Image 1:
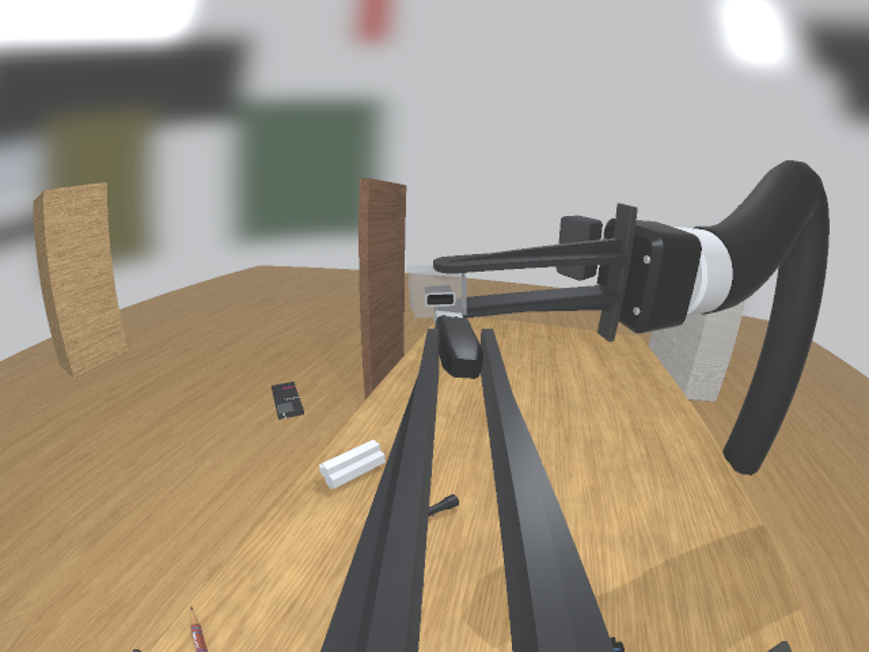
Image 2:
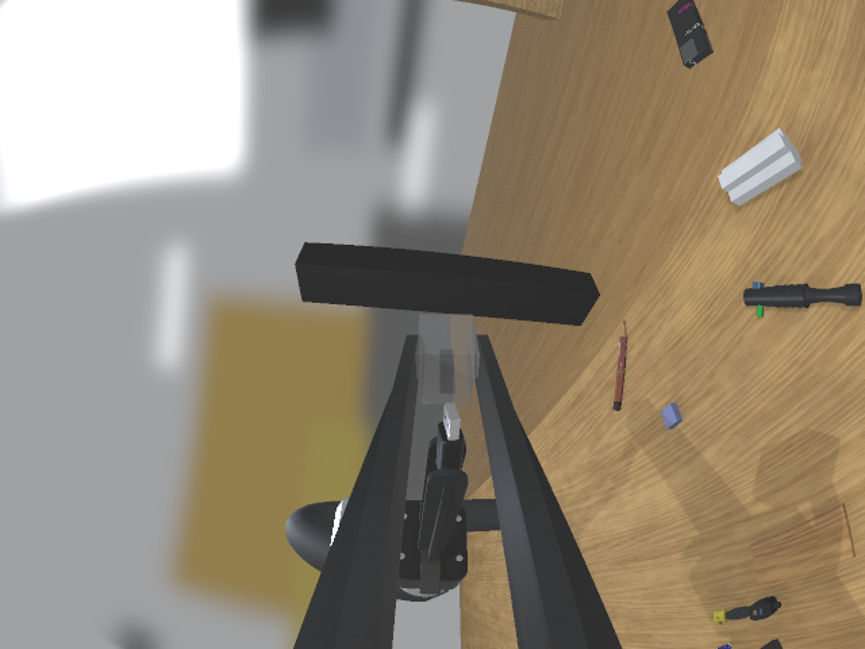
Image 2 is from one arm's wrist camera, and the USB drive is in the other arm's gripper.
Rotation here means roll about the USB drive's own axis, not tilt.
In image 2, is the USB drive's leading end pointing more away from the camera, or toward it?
toward
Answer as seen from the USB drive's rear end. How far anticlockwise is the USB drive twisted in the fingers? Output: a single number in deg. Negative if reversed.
-11
